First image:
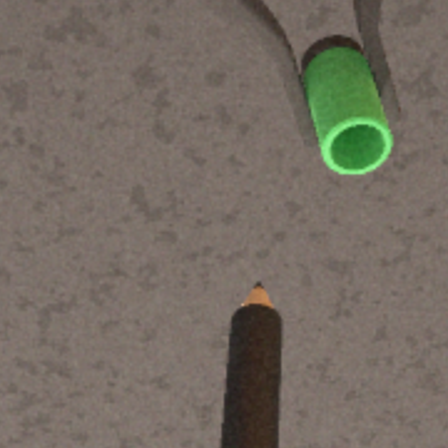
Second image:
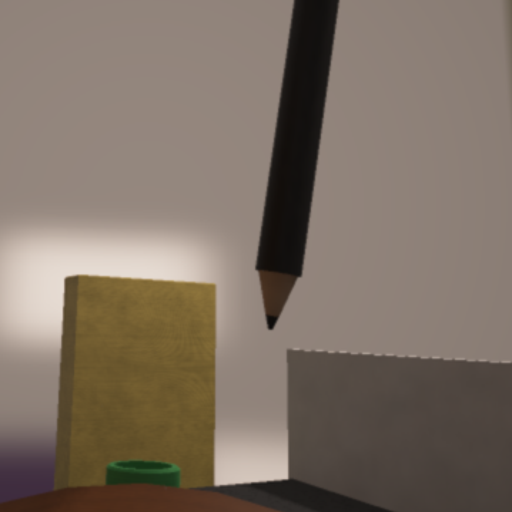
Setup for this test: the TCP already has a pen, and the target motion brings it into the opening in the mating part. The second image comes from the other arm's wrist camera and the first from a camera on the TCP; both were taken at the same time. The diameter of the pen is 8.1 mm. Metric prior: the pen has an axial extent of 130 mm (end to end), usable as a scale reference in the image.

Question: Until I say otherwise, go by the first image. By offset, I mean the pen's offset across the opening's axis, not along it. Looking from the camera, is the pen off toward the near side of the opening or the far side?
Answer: Far side
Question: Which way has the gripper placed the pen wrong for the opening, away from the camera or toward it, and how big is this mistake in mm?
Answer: Away from the camera, 4 mm.
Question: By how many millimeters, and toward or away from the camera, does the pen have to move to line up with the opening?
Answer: 4 mm toward the camera.
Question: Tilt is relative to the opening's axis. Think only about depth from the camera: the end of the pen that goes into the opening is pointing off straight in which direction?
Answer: Away from the camera
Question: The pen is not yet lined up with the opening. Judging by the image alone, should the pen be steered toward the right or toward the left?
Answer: Toward the right
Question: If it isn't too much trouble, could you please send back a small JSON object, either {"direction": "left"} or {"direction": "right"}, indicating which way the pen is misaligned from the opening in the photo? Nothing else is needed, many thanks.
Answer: {"direction": "left"}
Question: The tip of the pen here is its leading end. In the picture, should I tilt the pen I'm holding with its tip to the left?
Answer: Yes
